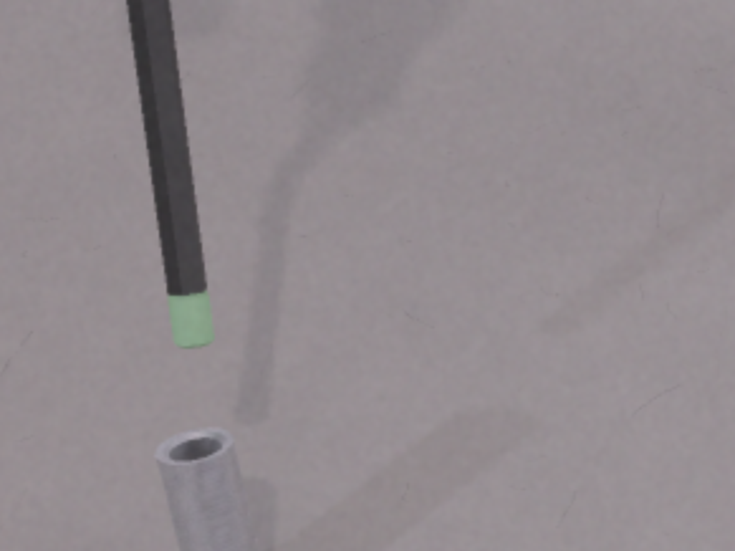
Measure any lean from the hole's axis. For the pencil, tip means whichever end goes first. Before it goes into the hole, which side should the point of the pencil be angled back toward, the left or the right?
It should be angled back toward the right.
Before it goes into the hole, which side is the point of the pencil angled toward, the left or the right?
It's angled toward the left.
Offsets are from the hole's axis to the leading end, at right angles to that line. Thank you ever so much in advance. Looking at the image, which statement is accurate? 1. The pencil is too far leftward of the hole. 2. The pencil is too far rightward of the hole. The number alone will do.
2
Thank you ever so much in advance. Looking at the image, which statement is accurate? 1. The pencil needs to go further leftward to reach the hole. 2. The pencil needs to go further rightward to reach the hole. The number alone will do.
1
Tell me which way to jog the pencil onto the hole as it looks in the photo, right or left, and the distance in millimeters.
Left, 6.0 millimeters
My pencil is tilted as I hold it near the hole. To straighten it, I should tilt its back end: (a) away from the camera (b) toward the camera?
b
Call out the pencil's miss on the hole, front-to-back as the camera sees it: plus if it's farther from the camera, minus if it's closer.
+17.5 mm
